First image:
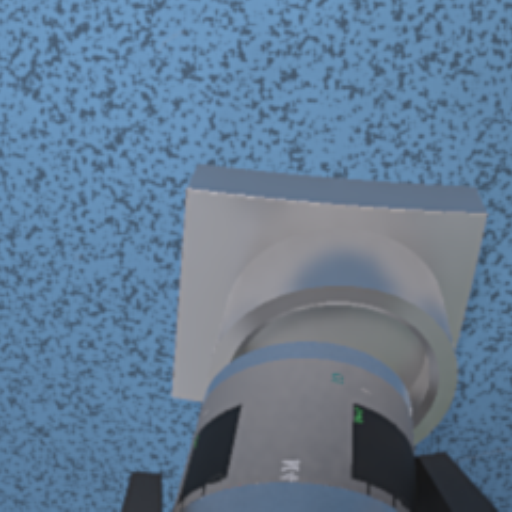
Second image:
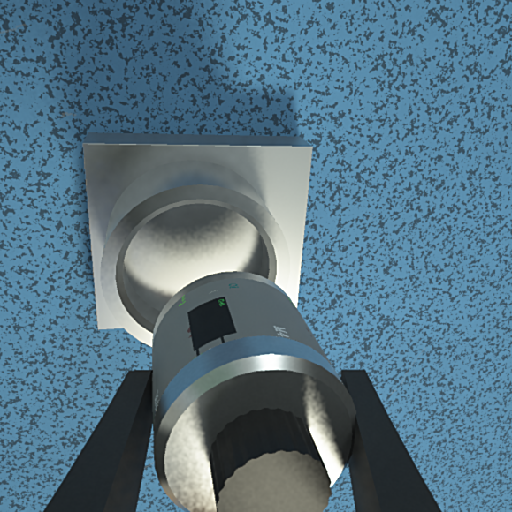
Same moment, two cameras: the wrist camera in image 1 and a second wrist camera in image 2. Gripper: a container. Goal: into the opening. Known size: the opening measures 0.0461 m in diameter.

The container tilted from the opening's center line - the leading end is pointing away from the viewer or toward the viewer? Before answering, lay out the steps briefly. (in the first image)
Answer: Leading end at [306, 410]
20 mm back along its center line: [299, 480]
If it were straight, that would be at [300, 475]
The difference has a component of 5.5 px away from the viewer
At about 3.5 px/mm, that's 5.5 / 3.5 = 1.6 mm
Its tail end leans asin(1.6 / 20) = 5° that way, so its leading end points toward the viewer
So: toward

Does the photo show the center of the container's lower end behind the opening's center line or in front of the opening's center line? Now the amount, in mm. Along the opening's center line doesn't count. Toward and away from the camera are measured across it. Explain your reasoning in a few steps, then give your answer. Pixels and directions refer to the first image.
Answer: The first image: leading end at [306, 410], opening at [332, 387]
The second image: leading end at [227, 337], opening at [198, 275]
Let g be the gap along the axis, d the offset away from the first image's camera, and s the offset to the right in the first image
s ≈ -5.4 mm
In the first image it looks 4.9 mm out along the axis: 0.63 g + 0.78 d + 0.02 s = 4.9
In the second image it looks 19.0 mm out along the axis: 0.46 g - 0.89 d - 0.08 s = 19.0
Solving: g = 20.6 mm, d = -10.2 mm
So: in front, 10.2 mm
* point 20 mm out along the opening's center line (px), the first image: [330, 442]
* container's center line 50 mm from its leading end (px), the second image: [264, 462]
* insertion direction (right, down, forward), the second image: [-0.21, -0.40, 0.89]
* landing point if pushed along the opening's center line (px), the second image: [218, 301]
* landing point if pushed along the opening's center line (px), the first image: [311, 353]

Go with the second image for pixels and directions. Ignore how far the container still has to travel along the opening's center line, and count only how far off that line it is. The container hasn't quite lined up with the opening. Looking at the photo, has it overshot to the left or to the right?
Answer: It has overshot to the right.

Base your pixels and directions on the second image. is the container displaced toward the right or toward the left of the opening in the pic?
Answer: toward the right

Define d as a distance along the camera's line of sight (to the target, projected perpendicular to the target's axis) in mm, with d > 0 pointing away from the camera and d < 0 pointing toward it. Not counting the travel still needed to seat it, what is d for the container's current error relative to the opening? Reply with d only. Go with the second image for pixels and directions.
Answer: 10.9

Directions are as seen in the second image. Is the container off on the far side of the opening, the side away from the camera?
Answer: Yes
